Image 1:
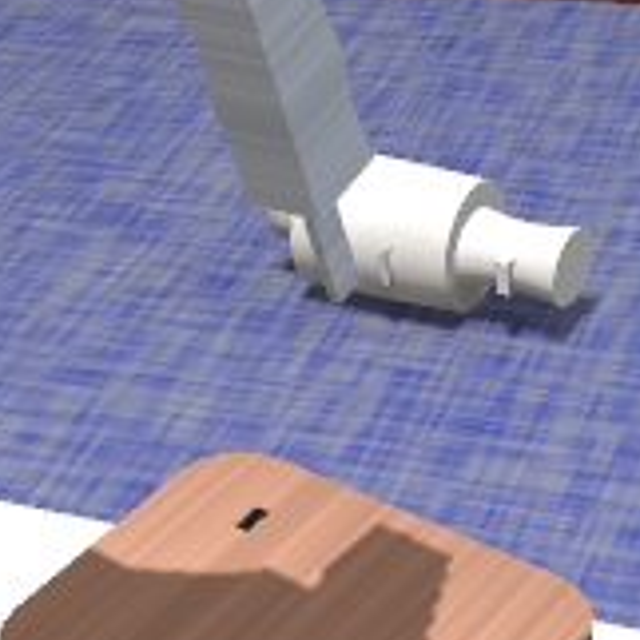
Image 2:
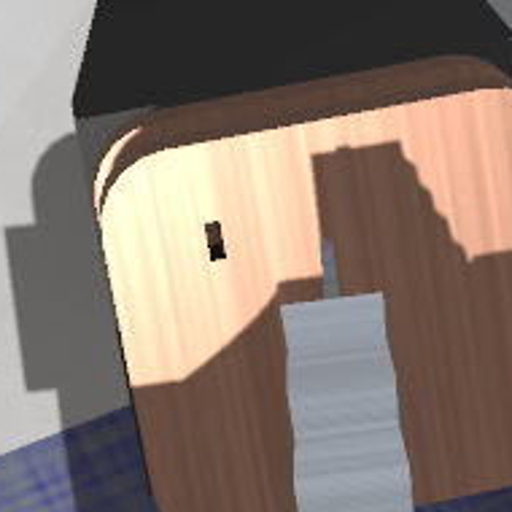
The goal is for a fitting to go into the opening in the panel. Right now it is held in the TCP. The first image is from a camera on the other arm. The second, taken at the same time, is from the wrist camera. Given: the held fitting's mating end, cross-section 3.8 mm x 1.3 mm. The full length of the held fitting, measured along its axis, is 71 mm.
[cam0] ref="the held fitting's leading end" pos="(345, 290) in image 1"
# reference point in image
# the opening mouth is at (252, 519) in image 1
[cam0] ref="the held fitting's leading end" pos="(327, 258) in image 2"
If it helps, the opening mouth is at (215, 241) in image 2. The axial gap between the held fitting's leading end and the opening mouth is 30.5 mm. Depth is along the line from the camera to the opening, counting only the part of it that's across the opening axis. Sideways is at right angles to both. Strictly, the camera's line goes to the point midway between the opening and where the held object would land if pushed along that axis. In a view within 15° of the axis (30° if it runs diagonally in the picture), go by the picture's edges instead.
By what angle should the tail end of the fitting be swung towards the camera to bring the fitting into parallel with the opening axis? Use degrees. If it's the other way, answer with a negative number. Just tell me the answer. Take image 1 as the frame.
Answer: -9
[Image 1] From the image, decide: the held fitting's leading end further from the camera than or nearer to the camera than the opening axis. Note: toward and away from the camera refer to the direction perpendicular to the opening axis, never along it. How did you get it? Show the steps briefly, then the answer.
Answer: Image 1: tip at (345, 290), opening at (252, 519)
Image 2: tip at (327, 258), opening at (215, 241)
Let g be the gap along the axis, d the offset away from image 1's camera, and s the offset to the right in image 1
s ≈ 9.7 mm
In image 1 it looks 23.1 mm out along the axis: 0.78 g + 0.62 d - 0.02 s = 23.1
In image 2 it looks 5.2 mm out along the axis: 0.27 g - 0.88 d - 0.4 s = 5.2
Solving: g = 30.6 mm, d = -0.9 mm
=> nearer
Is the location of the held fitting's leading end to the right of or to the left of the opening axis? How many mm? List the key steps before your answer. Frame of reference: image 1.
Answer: Tip at (345, 290), opening at (252, 519)
Gap along the axis ≈ 30.5 mm
Pushed straight in, it lands at (340, 525)
Its miss has a component of 88.5 px to the right
Scale that way ≈ 9.14 px/mm
Offset = 88.5 / 9.14 = 9.7 mm
=> 9.7 mm right
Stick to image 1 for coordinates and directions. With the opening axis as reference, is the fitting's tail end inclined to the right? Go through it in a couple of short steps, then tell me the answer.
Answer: Tip at (345, 290)
30 mm back along its center line: (269, 56)
If it were straight, that would be at (350, 21)
The difference has a component of 80.7 px to the left
At about 10.74 px/mm, that's 80.7 / 10.74 = 7.5 mm
Its tail end leans asin(7.5 / 30) = 14° that way, so its tip points to the right
=> no
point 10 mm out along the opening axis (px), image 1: (251, 446)
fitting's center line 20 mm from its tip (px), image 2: (341, 380)
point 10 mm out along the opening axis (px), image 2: (224, 265)
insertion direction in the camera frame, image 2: [-0.16, -0.24, 0.96]
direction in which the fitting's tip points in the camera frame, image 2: [-0.07, -0.50, 0.86]
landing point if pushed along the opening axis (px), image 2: (286, 184)
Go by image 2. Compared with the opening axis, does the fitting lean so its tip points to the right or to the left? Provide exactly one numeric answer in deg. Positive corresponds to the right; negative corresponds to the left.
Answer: 11
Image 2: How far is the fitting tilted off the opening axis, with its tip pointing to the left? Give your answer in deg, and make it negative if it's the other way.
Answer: -11
